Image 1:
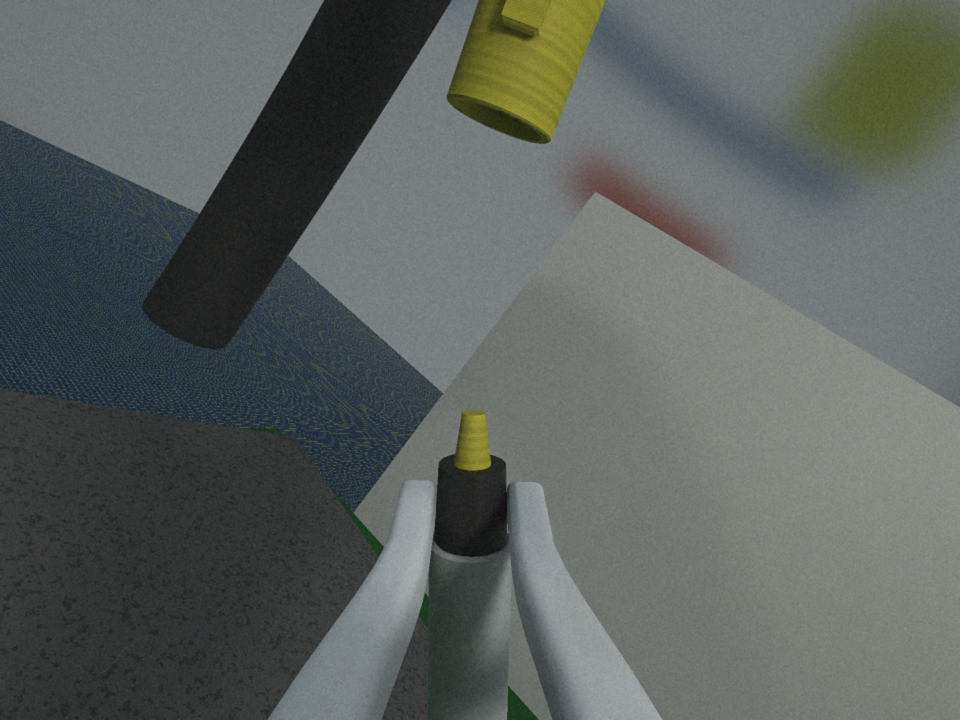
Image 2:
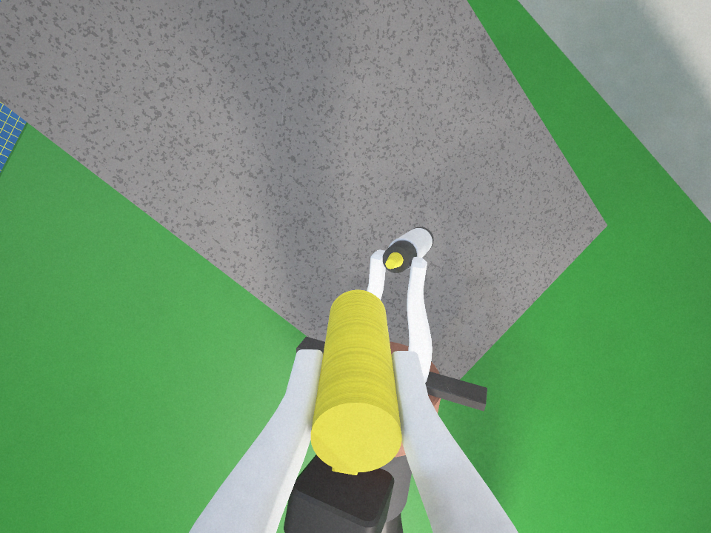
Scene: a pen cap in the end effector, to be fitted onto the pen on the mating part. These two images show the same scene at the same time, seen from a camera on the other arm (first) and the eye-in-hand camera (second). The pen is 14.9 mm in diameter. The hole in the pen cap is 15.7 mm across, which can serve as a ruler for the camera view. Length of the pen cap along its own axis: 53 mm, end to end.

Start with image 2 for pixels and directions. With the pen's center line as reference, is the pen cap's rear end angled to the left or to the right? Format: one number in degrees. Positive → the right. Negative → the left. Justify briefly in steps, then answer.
Leading end at (357, 314)
50 mm back along its center line: (356, 427)
If it were straight, that would be at (281, 390)
The difference has a component of 69.5 px to the right
At about 4.32 px/mm, that's 69.5 / 4.32 = 16.1 mm
Its rear end leans asin(16.1 / 50) = 19° that way, so its leading end points to the left
So: 19
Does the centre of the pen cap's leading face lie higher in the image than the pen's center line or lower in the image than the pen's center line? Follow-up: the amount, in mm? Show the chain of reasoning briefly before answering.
Leading end at (357, 314), pen at (390, 264)
Gap along the axis ≈ 52.1 mm
Pushed straight on, it lands at (395, 278)
Its miss has a component of 13.6 px toward the bottom of the picture
Scale that way ≈ 2.1 px/mm
Offset = 13.6 / 2.1 = 6.5 mm
So: 6.5 mm lower
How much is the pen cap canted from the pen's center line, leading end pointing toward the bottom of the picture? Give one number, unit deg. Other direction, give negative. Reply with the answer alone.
-9
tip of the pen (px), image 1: (473, 412)
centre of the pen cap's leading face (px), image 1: (498, 121)
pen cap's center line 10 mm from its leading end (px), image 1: (520, 59)
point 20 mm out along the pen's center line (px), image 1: (475, 310)
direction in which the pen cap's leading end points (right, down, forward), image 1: [-0.36, 0.90, 0.24]
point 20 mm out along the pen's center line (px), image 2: (378, 274)
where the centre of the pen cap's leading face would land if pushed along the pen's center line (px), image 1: (490, 421)
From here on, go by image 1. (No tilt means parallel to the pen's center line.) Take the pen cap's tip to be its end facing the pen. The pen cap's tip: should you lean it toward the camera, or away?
toward
